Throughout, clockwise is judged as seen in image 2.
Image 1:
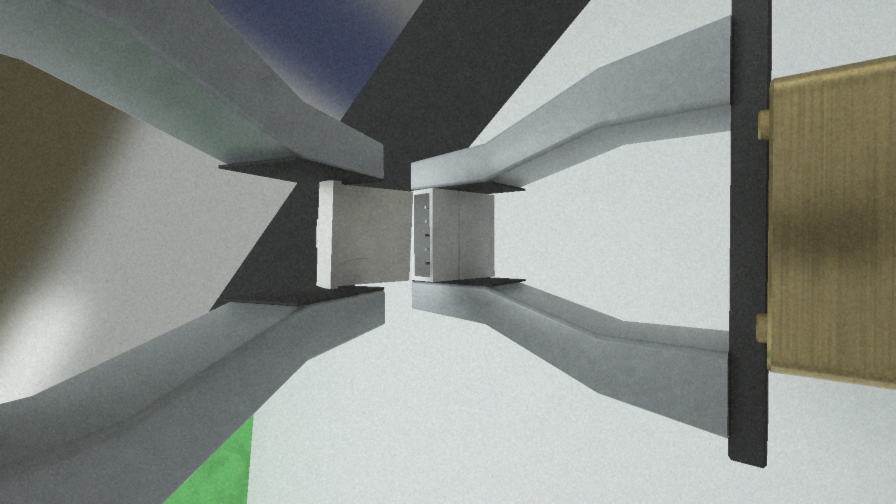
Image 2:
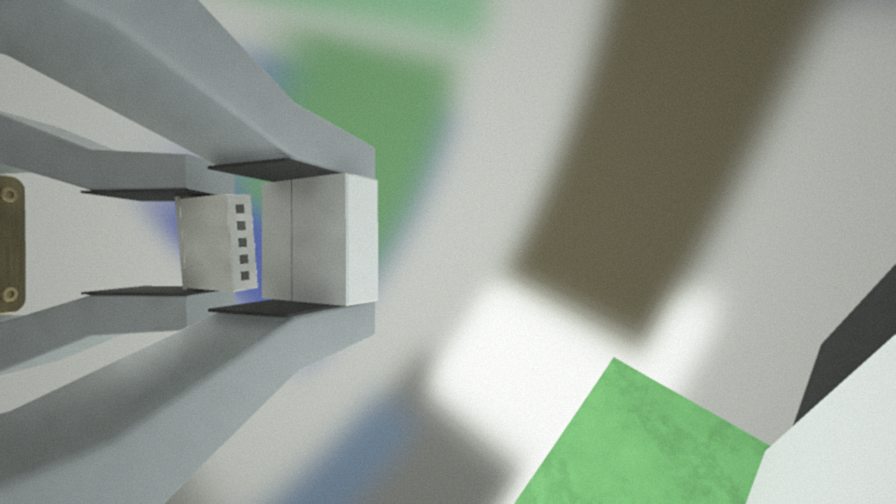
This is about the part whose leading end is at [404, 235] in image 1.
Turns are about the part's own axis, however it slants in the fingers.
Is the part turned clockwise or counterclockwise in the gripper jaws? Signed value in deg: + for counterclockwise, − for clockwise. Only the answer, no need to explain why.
5
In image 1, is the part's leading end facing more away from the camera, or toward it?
Away
